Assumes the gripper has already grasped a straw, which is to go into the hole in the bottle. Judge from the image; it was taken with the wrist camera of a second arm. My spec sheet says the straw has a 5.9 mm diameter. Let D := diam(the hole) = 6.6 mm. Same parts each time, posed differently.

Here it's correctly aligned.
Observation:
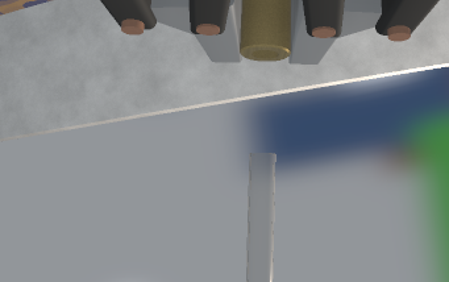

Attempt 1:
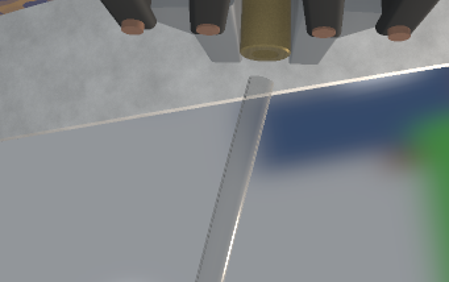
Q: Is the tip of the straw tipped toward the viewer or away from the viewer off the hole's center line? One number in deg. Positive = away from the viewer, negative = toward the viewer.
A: +5

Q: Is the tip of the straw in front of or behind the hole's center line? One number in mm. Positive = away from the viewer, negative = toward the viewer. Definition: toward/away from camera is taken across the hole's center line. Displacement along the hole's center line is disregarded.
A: -1.6

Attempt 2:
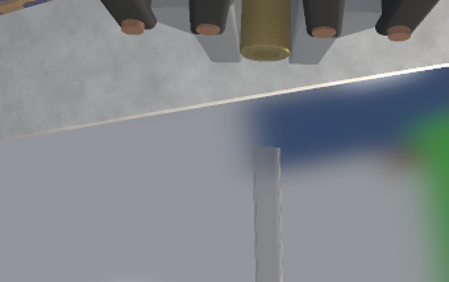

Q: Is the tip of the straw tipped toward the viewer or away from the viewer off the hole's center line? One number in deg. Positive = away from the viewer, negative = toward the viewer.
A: 0

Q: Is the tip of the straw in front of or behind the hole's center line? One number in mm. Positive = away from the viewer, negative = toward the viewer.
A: -2.5
